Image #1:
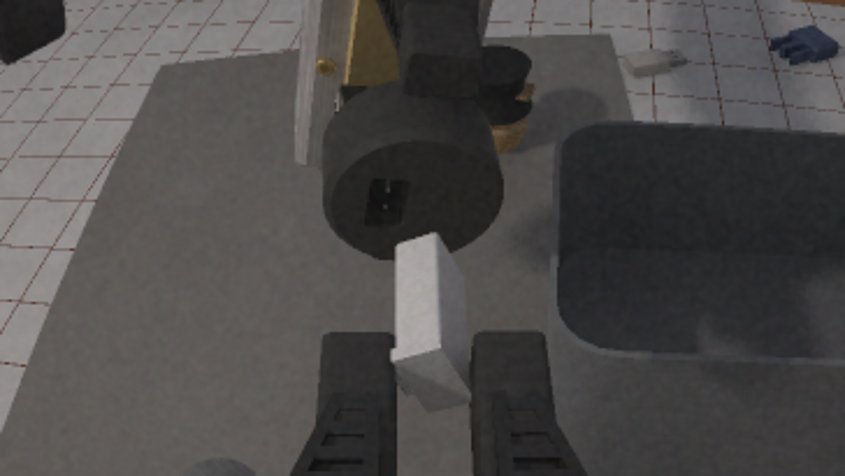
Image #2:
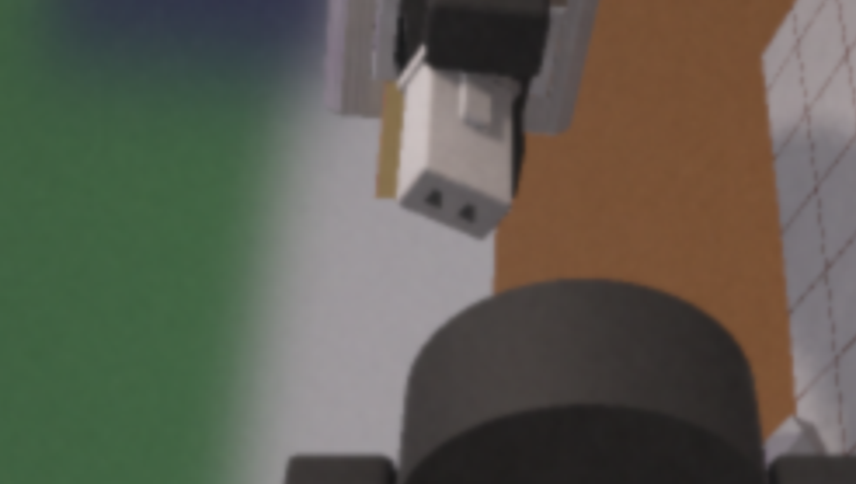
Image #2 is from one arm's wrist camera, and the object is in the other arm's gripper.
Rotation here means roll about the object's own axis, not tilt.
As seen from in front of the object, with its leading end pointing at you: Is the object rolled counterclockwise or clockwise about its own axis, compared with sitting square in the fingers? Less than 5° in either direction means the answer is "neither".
clockwise
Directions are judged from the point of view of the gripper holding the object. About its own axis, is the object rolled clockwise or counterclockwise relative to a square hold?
counterclockwise
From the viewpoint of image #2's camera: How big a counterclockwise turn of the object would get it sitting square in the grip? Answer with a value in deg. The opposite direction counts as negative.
24.0
